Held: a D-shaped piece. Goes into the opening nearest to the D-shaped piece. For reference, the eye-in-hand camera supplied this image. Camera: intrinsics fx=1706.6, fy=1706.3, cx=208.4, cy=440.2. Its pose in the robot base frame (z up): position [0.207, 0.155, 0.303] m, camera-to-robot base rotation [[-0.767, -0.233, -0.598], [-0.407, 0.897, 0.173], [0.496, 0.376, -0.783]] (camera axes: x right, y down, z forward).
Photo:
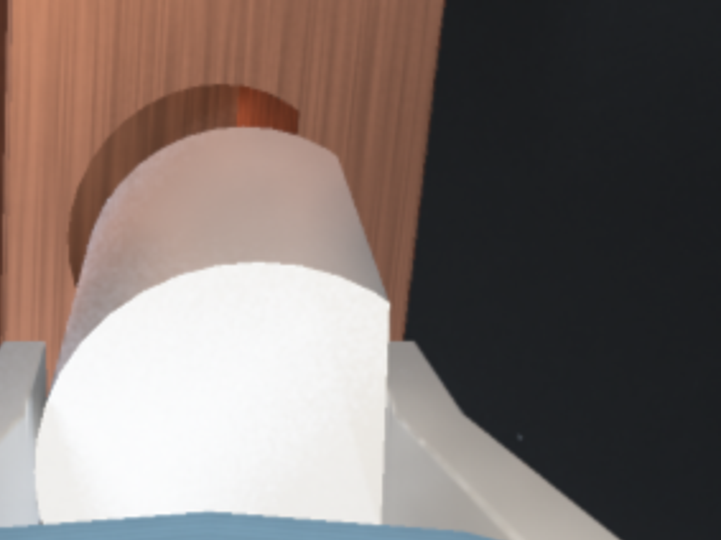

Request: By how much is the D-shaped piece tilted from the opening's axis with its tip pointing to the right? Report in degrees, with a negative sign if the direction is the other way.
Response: 19.6

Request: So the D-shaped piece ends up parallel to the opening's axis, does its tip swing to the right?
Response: No

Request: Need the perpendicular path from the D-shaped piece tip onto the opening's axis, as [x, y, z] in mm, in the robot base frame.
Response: [-4.6, -1.4, 0.8]

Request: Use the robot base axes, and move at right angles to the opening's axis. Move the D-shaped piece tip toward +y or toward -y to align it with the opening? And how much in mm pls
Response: 1.4 mm -y

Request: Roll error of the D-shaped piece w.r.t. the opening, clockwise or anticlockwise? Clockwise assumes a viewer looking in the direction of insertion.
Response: Anticlockwise

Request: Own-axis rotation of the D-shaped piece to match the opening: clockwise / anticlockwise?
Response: Clockwise

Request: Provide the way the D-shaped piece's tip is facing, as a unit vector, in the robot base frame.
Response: [-0.48, -0.16, -0.87]

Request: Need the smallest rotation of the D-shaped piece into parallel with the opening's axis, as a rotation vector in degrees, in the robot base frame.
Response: [5, -19, 0]

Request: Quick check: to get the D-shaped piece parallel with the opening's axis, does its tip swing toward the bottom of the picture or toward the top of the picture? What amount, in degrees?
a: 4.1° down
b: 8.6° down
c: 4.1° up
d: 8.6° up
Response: c

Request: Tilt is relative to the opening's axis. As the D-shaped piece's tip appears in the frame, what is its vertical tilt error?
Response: Tip tilted down

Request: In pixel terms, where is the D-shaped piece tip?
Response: [242, 286]

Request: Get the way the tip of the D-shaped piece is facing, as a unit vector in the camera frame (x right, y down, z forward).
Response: [0.00, -0.35, 0.94]

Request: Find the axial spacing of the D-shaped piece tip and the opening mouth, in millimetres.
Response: 26.1

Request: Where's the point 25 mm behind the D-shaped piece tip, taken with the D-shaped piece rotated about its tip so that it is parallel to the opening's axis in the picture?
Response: [317, 353]

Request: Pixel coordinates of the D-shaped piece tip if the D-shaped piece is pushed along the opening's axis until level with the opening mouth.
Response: [178, 228]
